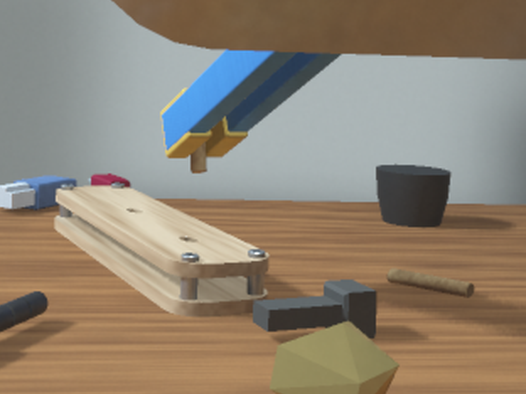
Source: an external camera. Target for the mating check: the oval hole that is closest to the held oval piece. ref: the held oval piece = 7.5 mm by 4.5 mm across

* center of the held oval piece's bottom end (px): (198, 172)
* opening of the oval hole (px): (189, 239)
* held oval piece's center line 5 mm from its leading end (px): (198, 156)
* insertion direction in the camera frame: [-0.04, 1.00, -0.04]
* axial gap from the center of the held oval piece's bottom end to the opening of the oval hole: 21.6 mm
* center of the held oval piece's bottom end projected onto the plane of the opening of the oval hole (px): (196, 240)
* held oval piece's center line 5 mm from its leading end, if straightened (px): (199, 156)
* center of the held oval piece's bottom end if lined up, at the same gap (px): (192, 170)
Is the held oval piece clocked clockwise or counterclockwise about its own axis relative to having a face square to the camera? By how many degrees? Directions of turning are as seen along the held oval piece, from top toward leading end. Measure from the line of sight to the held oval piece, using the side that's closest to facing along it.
Can't tell exactly from this view: somewhere between 17° counterclockwise and 50° counterclockwise. A closer look or another angle would help.
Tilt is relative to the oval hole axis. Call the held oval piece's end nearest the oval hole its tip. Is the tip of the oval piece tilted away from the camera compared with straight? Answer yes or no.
no
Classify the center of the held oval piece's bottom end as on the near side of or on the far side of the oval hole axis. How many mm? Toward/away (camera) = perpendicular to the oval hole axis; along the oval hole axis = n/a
Can't tell exactly from this view: somewhere between 6.0 mm to the near side and 5.0 mm to the far side. I'd look again from closer, or from another side.
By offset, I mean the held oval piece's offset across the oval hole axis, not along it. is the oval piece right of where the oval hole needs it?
yes
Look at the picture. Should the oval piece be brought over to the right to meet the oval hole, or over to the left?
left
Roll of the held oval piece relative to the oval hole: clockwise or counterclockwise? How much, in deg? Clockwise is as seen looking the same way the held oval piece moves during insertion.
Can't tell exactly from this view: somewhere between 25° clockwise and 9° counterclockwise. A closer look or another angle would help.
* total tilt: 16°
